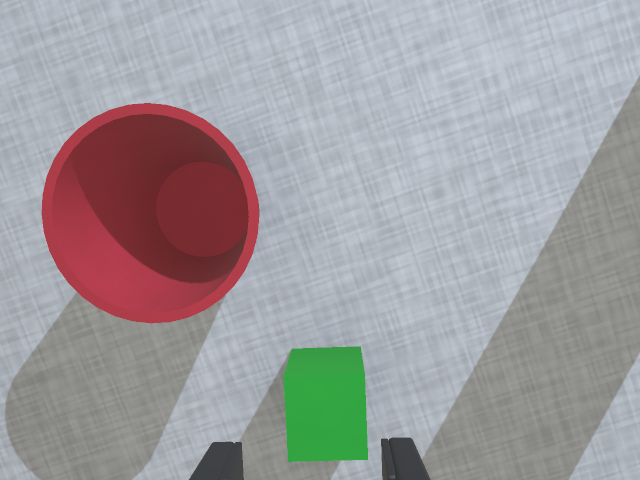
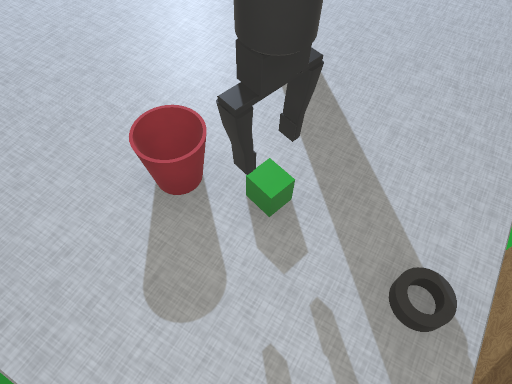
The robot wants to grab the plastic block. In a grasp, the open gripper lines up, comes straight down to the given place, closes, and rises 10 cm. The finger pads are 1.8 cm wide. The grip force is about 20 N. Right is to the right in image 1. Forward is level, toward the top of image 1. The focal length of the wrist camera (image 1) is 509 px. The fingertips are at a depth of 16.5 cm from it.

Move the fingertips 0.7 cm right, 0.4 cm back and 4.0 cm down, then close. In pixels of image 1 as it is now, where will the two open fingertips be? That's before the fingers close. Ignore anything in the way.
[279, 426] and [390, 423]

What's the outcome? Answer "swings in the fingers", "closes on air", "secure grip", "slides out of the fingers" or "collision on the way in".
closes on air
